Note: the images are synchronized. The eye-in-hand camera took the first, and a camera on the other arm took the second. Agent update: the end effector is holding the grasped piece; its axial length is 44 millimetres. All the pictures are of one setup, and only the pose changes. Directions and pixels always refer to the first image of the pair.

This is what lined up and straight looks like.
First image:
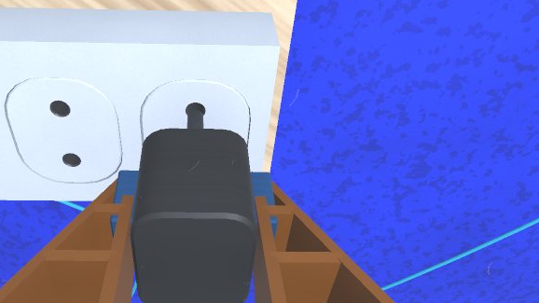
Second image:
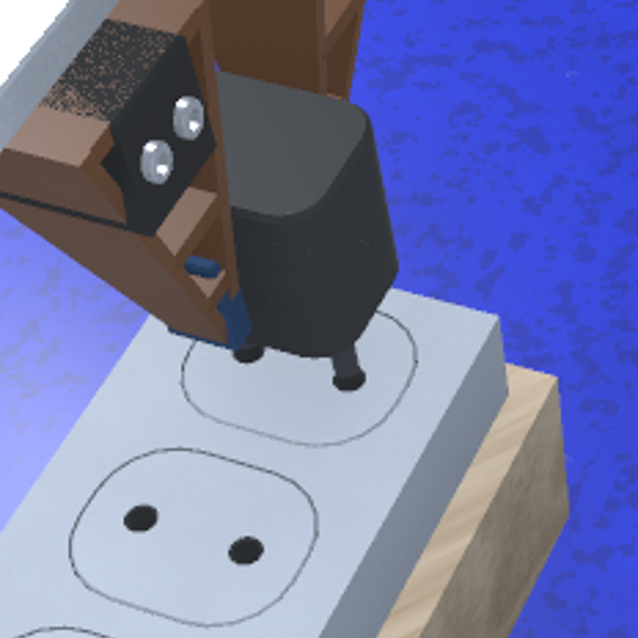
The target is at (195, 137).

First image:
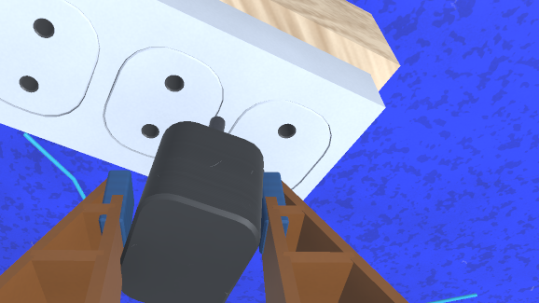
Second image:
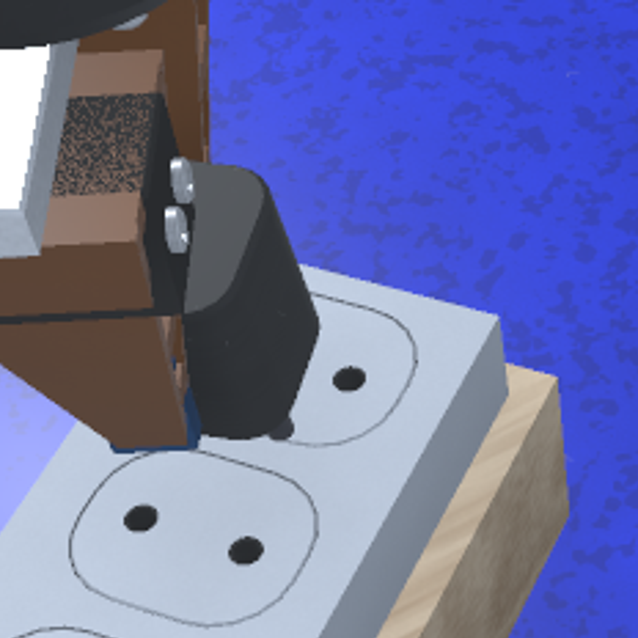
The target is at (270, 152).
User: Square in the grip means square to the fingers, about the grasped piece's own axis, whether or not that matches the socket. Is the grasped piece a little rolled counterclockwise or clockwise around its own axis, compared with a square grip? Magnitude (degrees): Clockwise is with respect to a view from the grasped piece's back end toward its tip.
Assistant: 17.0 degrees clockwise

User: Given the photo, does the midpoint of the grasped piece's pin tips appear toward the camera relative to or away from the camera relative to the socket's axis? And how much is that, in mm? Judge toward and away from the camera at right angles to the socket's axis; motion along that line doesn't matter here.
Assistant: 11 mm toward

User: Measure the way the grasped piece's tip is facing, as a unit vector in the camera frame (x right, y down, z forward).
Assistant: [0.12, -0.61, 0.79]

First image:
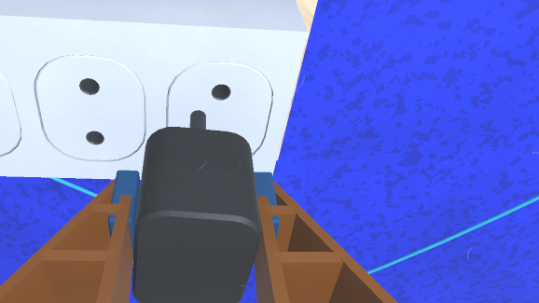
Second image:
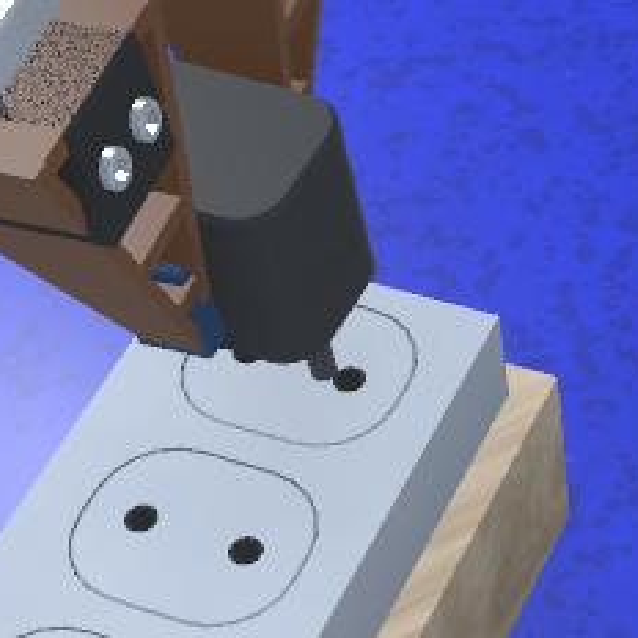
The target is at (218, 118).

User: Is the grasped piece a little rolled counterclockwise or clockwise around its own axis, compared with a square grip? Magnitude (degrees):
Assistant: 5.8 degrees clockwise

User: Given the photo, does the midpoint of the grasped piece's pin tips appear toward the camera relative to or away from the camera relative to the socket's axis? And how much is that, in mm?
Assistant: 0 mm

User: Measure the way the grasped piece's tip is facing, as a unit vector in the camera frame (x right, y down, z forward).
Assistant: [-0.01, -0.68, 0.74]

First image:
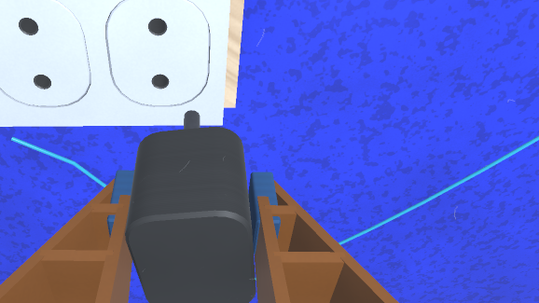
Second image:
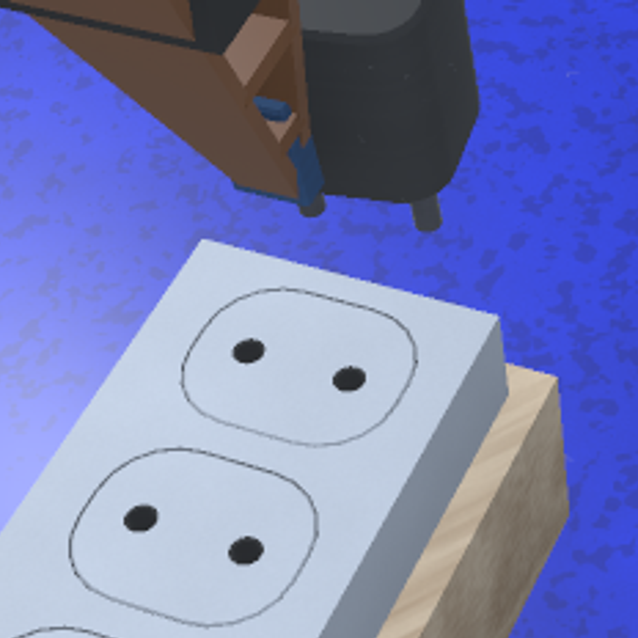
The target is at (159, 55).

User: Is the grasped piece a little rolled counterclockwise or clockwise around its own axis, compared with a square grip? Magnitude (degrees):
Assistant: 7.5 degrees counterclockwise

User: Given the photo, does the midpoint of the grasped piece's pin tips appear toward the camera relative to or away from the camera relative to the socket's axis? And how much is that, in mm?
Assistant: 13 mm away

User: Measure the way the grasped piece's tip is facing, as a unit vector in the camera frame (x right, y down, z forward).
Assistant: [-0.01, -0.68, 0.74]
